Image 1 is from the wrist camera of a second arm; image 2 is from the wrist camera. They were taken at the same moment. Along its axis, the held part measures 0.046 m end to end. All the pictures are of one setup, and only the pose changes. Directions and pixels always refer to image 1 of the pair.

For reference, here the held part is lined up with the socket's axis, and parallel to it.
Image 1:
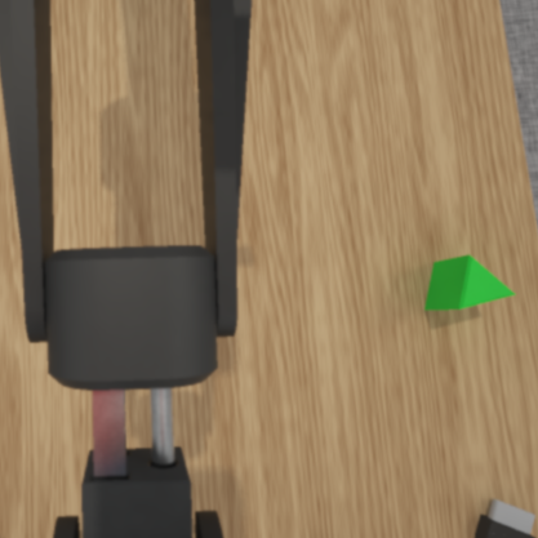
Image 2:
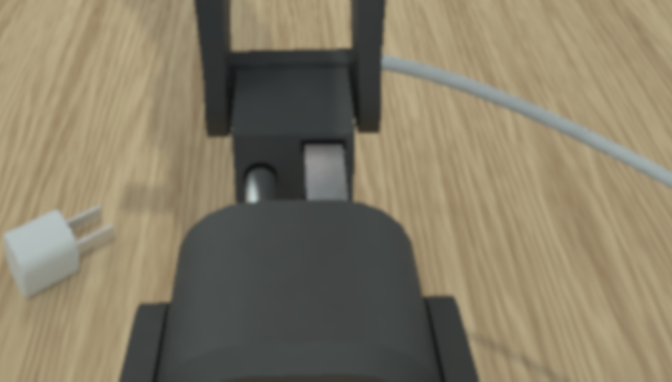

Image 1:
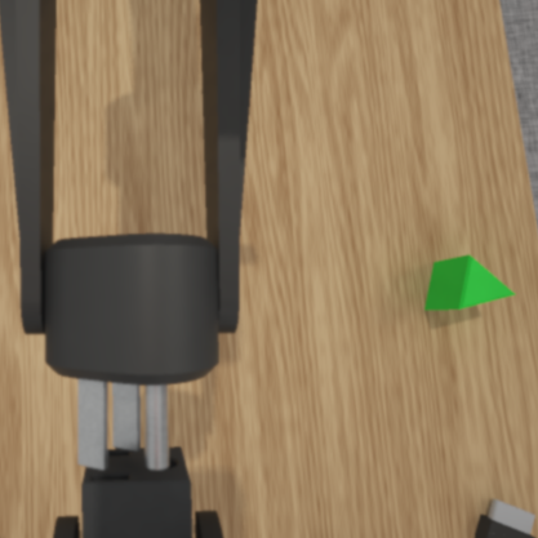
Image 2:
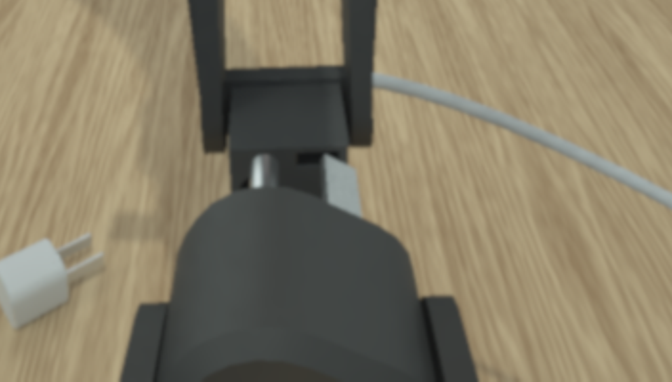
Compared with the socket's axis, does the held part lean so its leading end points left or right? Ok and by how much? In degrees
1 degree left
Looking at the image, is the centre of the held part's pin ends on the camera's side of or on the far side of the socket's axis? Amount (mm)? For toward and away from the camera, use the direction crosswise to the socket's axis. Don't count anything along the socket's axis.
4.4 mm to the camera's side
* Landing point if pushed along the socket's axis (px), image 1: (131, 471)
